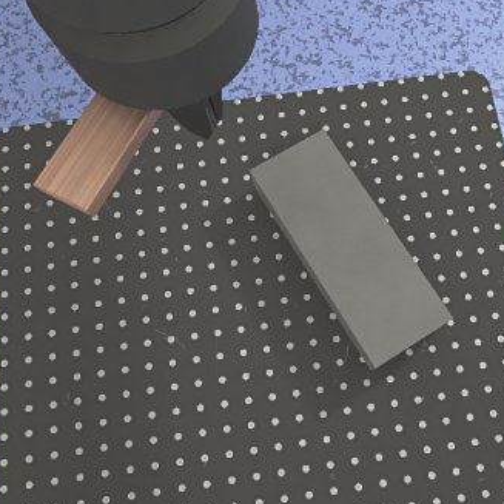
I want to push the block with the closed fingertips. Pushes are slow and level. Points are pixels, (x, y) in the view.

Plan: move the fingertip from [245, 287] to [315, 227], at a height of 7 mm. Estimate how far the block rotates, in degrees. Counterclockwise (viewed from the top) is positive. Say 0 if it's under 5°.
-22
